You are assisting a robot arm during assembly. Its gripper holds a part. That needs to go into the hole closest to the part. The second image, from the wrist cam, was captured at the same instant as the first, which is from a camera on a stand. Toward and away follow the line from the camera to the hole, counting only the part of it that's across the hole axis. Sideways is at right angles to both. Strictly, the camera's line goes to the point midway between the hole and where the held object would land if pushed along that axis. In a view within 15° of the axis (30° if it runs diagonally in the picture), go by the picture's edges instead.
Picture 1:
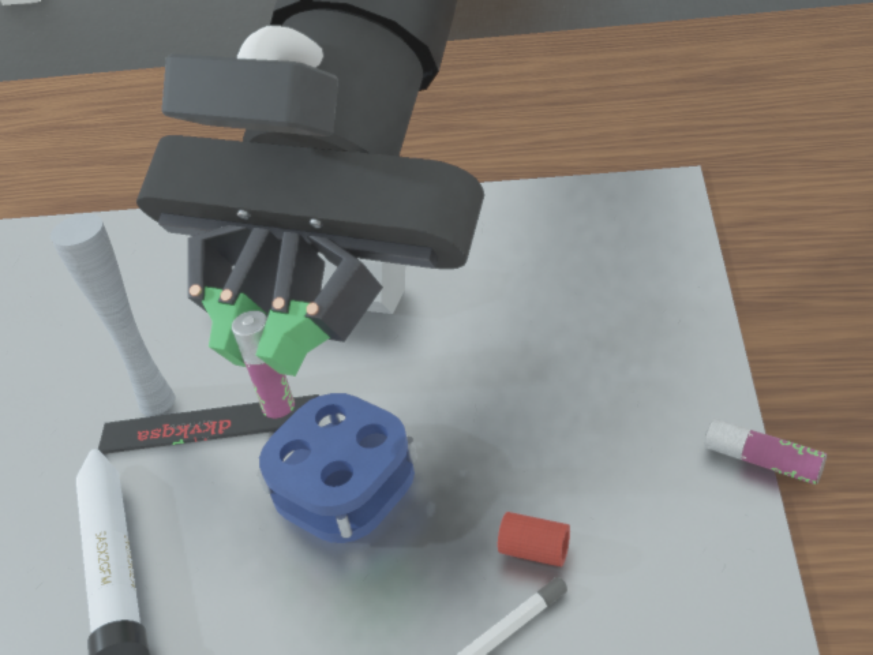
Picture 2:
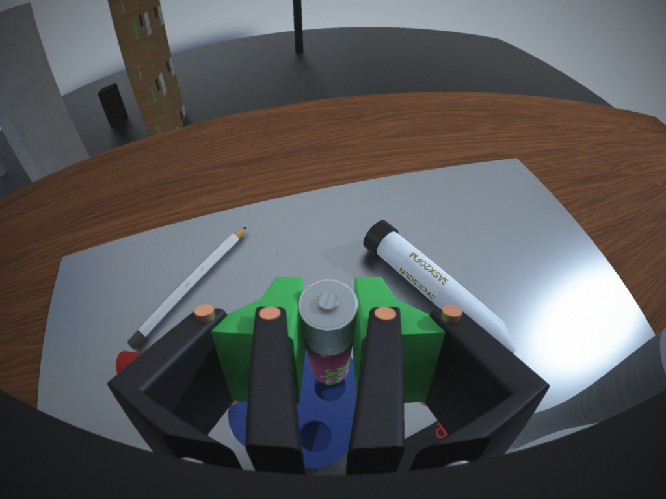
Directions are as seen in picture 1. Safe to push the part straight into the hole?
Yes. It's lined up and straight, so guide it straight in.
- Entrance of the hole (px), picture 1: (295, 451)
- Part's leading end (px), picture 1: (278, 406)
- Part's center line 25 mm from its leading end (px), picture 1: (264, 365)
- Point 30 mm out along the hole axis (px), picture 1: (279, 407)
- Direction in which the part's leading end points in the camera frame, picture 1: [0.13, 0.73, 0.67]
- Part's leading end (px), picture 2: (329, 366)
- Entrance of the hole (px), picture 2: (329, 385)
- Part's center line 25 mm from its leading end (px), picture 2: (329, 342)
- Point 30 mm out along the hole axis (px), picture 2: (329, 367)
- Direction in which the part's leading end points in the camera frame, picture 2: [0.00, 0.63, 0.78]
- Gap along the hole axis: 30.7 mm
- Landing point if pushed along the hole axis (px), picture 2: (330, 385)
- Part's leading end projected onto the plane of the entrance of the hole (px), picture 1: (294, 452)
